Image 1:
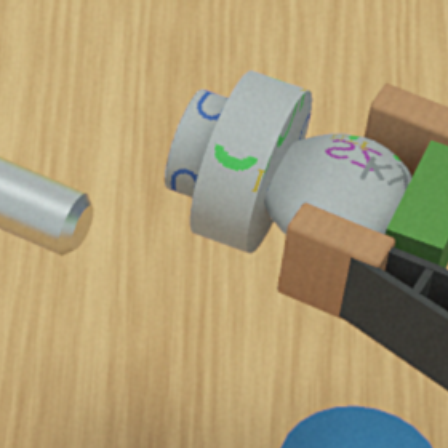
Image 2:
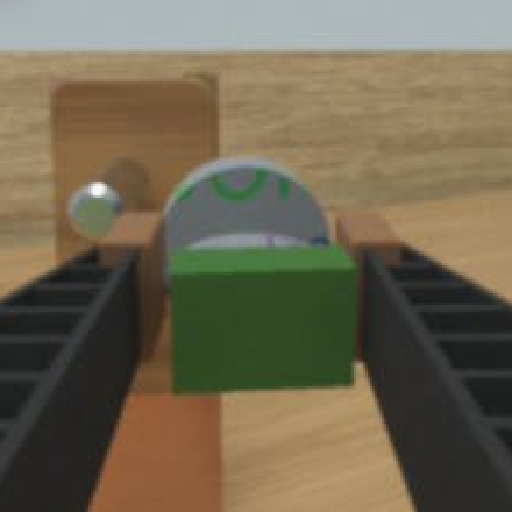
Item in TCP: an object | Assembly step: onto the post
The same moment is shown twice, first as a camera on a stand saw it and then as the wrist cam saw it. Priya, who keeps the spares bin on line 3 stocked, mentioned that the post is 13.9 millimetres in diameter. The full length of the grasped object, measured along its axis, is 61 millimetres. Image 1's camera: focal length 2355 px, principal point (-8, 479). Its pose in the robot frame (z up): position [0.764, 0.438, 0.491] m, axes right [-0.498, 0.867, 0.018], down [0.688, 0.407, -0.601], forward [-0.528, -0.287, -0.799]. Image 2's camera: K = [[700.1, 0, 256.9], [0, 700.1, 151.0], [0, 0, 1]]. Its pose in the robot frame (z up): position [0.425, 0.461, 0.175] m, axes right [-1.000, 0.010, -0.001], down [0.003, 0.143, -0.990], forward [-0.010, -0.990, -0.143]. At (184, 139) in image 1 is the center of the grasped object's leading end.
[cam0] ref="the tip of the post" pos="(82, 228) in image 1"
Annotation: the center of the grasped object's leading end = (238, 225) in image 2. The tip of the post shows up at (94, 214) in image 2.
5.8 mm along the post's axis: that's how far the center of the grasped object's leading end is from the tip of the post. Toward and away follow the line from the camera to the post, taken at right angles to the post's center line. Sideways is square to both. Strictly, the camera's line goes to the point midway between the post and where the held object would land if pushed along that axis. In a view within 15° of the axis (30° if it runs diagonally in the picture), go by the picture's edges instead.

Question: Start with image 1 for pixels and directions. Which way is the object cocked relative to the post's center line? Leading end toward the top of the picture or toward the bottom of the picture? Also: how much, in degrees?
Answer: Down, 3 degrees
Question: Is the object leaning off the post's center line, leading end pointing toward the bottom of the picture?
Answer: Yes
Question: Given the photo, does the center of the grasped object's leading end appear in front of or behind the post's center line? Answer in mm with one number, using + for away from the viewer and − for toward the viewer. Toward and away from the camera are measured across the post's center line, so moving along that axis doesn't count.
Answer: 25
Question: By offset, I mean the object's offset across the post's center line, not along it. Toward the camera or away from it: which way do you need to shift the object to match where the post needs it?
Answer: Toward
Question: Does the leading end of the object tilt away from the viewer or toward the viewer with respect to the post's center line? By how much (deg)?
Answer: Toward, 4 degrees
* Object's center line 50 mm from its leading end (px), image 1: (405, 217)
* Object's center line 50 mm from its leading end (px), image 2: (257, 304)
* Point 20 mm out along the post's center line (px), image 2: (73, 235)
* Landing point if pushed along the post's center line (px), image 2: (238, 219)
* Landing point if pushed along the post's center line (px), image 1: (160, 129)
